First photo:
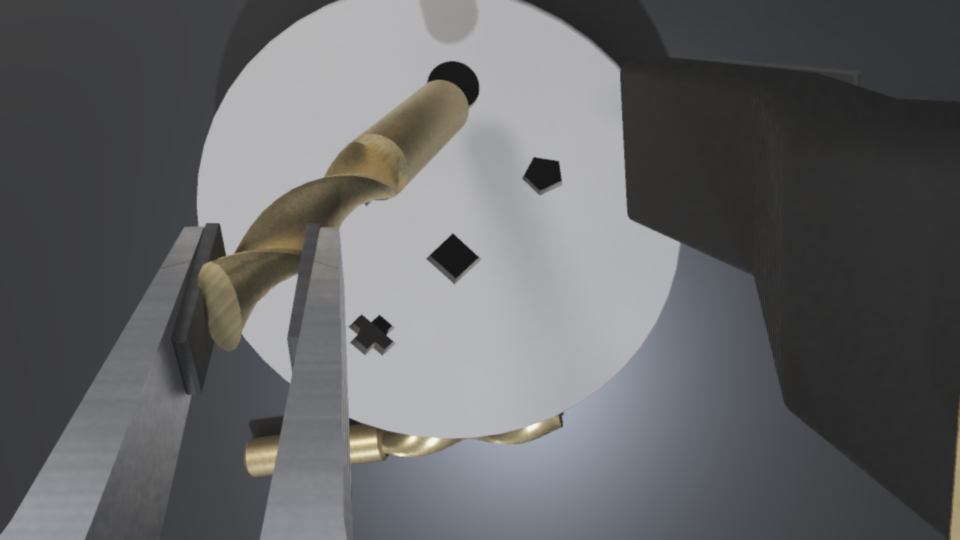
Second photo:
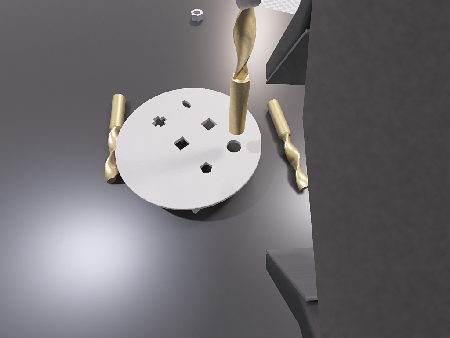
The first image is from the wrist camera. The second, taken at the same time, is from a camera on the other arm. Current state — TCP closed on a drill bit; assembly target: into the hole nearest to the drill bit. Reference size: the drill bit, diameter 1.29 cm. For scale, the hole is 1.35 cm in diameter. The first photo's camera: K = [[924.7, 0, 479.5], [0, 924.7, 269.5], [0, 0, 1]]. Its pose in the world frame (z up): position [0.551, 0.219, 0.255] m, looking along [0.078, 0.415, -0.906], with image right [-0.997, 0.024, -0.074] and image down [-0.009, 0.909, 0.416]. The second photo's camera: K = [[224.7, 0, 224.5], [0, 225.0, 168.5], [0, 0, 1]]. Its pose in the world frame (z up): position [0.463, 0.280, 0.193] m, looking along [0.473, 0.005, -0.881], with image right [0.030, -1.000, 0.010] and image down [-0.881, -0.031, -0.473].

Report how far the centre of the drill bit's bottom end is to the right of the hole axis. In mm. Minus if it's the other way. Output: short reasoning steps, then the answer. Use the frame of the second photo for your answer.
Leading end at [236, 130], hole at [233, 146]
Gap along the axis ≈ 22.3 mm
Pushed straight in, it lands at [235, 146]
Its miss has a component of 1.1 px to the right
Scale that way ≈ 1.12 px/mm
Offset = 1.1 / 1.12 = 1.0 mm
Answer: +1.0

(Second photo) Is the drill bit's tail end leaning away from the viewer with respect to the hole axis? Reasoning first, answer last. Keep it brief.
If it were straight, the drill bit would be seen about 38° from end-on
It's seen about 47° from end-on
Its tail end leans 47 - 38 = 9° away from the viewer, so its leading end points toward the viewer
Answer: yes

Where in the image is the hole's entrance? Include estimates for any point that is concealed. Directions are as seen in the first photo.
[452, 87]

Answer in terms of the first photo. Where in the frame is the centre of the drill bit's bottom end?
[443, 106]

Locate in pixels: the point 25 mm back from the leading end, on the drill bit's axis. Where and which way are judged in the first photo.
[409, 136]

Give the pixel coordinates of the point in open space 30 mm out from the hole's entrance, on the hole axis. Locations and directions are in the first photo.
[439, 120]

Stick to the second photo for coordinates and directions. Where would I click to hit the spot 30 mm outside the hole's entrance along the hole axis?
[235, 124]

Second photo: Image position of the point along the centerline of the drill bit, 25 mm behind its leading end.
[238, 104]

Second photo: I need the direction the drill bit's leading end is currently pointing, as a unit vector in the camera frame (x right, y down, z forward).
[-0.02, 0.61, 0.79]

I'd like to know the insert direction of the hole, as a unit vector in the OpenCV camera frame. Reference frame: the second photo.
[-0.01, 0.47, 0.88]

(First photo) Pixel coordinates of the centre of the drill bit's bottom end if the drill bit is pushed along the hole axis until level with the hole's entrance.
[452, 84]

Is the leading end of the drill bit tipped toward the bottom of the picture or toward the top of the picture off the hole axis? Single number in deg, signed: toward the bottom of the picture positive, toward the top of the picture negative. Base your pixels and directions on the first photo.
0
